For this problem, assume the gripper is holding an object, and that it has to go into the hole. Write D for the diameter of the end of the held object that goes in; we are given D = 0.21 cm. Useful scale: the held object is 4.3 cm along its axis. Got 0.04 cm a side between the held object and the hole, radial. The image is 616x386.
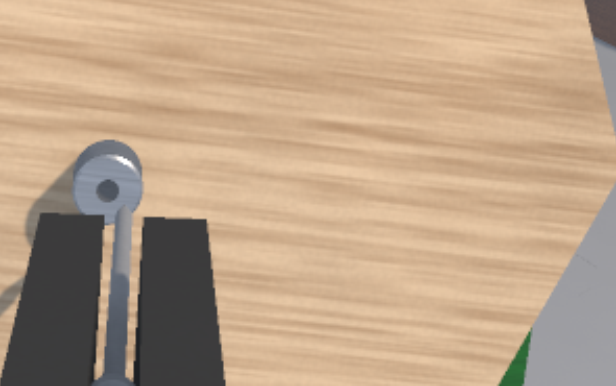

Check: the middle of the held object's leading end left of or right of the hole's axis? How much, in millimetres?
right, 2.1 mm

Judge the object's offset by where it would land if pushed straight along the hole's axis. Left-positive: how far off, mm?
-2.1 mm

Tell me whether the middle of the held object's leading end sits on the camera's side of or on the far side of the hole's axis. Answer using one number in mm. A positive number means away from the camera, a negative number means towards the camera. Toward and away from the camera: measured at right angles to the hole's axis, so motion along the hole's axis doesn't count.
0.4

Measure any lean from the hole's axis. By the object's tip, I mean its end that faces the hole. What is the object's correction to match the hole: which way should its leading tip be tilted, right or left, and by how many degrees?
Left, 2 degrees
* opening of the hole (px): [107, 191]
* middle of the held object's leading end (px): [124, 205]
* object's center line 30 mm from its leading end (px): [116, 329]
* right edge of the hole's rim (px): [119, 190]
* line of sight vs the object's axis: 22°

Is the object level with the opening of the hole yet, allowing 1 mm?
no
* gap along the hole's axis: 3.9 mm
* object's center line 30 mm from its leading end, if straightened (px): [129, 328]
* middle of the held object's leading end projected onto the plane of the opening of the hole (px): [124, 193]
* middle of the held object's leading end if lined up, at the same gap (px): [107, 203]
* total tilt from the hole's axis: 2°
